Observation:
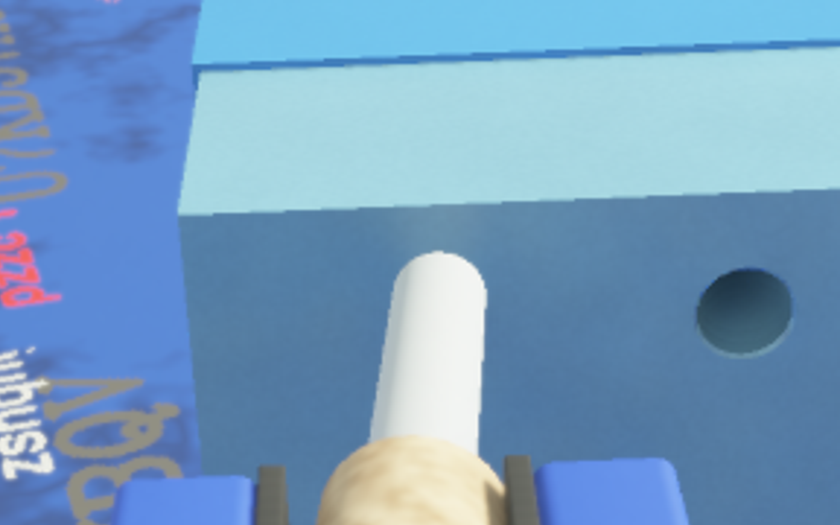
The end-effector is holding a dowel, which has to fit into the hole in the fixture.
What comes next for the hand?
Tilt the dowel's tail end 4° to the right and 5° away from the viewer, pivoting on its leading end. Shift the dowel 24.9 mm to the right and 11.7 mm away from the viewer. Then slide it straight in.
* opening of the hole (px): (745, 313)
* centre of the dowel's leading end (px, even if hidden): (439, 292)
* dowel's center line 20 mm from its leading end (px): (428, 397)
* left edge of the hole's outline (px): (698, 324)
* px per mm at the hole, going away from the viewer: 10.0
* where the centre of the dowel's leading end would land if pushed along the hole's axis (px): (436, 262)
